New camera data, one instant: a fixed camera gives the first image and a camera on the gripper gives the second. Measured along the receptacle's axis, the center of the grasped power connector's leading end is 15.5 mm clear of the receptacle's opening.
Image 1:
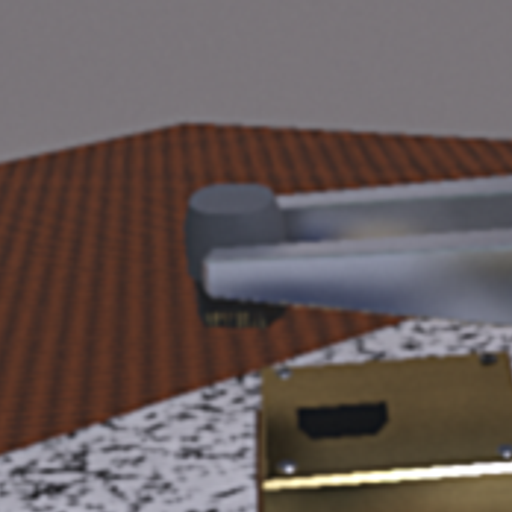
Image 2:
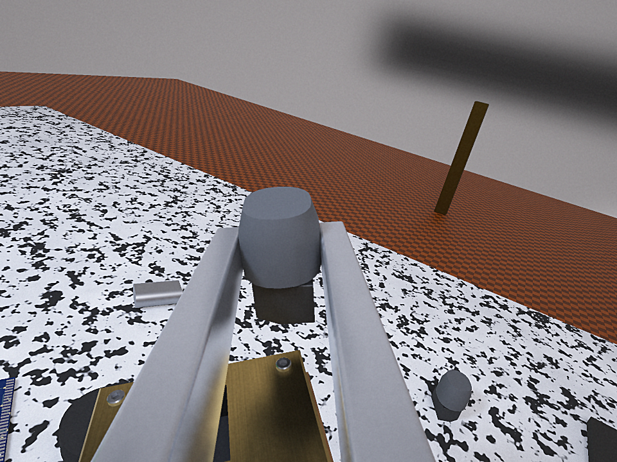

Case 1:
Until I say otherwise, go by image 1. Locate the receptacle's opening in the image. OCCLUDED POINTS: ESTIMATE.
(342, 420)

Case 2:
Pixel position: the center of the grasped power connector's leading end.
(242, 313)

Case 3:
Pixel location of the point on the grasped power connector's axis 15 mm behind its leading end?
(236, 254)

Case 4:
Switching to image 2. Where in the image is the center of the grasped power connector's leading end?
(285, 299)

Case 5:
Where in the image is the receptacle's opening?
(195, 426)

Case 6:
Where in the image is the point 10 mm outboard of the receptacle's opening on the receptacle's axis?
(187, 397)

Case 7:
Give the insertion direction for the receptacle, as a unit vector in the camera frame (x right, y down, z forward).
[0.04, 0.88, 0.48]

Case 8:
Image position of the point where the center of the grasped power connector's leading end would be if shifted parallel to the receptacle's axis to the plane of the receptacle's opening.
(289, 342)

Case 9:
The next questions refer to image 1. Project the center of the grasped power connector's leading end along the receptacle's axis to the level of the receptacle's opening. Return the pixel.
(247, 372)

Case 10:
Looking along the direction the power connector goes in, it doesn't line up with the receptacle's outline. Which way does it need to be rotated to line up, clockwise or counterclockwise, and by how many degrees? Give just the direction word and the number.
counterclockwise 10.6

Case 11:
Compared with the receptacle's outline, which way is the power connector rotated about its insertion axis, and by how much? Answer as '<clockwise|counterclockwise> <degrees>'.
clockwise 10.6

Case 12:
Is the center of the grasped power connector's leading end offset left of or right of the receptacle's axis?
left

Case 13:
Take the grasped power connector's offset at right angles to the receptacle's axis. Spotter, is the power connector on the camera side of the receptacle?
No

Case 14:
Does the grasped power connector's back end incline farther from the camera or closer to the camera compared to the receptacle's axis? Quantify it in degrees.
0.1° closer

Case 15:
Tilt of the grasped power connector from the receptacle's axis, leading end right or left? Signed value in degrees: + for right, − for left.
0.0

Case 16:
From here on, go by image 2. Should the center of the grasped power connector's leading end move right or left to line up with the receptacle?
left

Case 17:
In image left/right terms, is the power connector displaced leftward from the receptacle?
No
